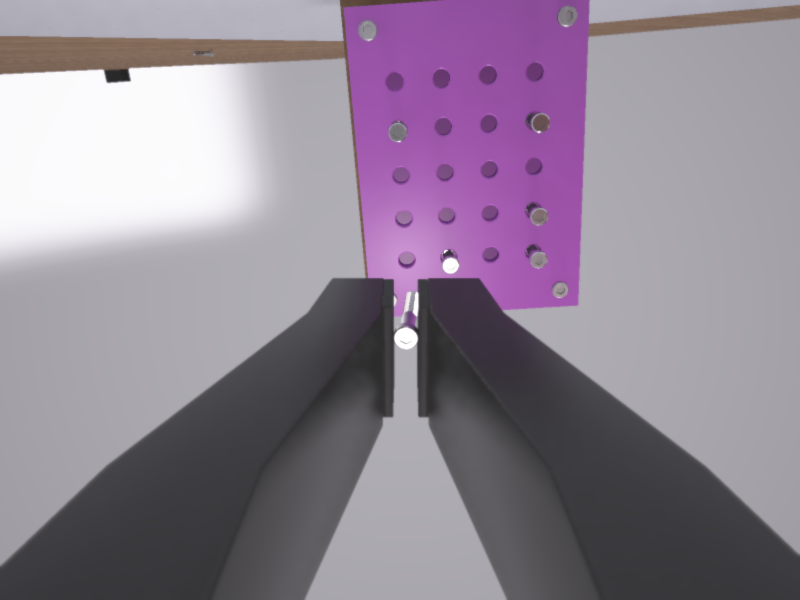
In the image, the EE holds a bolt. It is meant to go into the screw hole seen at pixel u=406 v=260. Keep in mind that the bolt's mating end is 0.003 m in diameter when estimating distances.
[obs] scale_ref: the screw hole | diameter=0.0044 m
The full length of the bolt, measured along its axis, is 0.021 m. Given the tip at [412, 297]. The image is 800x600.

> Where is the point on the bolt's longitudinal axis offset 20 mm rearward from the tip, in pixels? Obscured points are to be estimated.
[406, 336]

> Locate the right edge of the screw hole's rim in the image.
[414, 260]

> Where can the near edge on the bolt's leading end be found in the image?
[412, 290]

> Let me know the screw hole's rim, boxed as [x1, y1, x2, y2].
[399, 252, 414, 267]

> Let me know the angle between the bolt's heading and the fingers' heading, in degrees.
4°

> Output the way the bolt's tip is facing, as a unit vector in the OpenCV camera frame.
[0.07, -0.38, 0.92]

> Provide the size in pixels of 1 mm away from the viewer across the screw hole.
3.4

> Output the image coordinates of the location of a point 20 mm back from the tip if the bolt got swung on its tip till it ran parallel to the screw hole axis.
[413, 334]

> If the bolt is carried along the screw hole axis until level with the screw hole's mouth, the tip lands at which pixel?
[411, 245]

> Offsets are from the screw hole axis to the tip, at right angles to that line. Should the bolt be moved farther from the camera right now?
Yes

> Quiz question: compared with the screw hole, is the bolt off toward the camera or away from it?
Toward it

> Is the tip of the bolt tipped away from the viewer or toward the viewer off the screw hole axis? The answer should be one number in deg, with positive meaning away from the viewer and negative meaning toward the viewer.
-1

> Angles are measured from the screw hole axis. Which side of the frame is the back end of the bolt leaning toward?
Left

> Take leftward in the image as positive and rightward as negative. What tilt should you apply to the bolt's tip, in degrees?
4°

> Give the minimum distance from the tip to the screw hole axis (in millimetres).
4.3 mm
